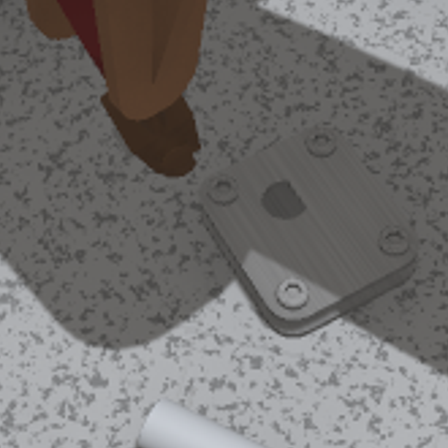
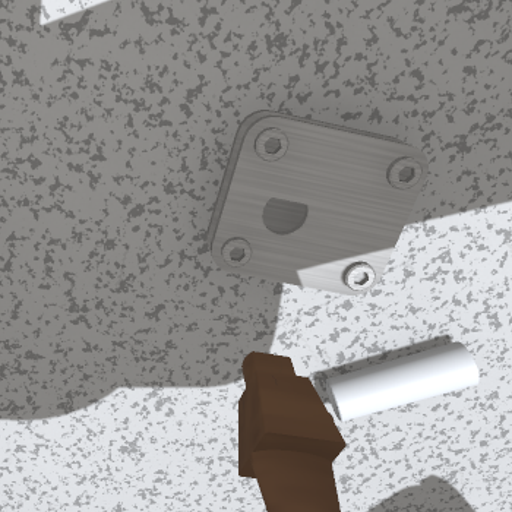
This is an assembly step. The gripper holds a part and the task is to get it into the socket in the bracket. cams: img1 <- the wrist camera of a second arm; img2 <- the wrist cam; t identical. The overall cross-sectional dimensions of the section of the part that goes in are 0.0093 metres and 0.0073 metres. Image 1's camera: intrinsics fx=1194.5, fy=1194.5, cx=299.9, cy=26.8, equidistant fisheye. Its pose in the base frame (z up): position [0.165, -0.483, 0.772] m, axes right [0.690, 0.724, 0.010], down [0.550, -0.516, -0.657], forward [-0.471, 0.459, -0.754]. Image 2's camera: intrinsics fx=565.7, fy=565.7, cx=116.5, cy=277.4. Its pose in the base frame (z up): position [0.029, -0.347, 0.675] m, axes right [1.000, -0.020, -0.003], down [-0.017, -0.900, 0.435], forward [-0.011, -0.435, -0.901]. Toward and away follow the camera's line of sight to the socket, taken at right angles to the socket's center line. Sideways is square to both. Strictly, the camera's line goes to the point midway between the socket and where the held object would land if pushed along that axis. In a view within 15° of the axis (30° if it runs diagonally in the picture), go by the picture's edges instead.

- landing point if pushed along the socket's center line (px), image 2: (239, 297)
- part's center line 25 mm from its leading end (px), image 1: (139, 95)
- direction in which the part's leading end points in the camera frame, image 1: [0.18, 0.52, 0.84]
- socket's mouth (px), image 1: (285, 199)
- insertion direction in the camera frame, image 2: [0.00, -0.43, 0.90]
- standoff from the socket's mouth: 26.7 mm
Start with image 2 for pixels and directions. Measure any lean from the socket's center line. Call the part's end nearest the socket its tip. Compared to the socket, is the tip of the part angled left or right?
Right.
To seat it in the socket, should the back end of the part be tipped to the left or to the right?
right
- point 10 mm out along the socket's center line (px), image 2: (298, 230)
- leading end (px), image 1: (177, 156)
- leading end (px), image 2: (265, 362)
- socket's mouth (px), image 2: (285, 214)
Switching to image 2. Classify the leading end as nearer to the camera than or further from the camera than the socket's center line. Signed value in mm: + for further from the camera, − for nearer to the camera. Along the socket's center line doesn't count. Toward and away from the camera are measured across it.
13.0
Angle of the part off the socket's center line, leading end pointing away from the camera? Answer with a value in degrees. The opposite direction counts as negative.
-12
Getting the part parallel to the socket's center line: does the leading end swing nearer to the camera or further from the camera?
further
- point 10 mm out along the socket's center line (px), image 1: (285, 172)
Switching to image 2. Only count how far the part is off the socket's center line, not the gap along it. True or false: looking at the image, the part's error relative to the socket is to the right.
False
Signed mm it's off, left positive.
17.8 mm
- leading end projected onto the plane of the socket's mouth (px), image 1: (186, 229)
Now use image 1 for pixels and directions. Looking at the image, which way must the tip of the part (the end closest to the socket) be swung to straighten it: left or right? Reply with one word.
left
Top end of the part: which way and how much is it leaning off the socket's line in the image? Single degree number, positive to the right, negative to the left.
-11°
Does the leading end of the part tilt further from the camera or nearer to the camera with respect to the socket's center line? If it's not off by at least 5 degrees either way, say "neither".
further
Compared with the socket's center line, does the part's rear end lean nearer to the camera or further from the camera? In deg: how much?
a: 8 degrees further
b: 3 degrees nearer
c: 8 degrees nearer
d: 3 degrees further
c
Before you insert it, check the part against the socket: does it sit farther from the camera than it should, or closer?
Closer
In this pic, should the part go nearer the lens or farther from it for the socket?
Farther
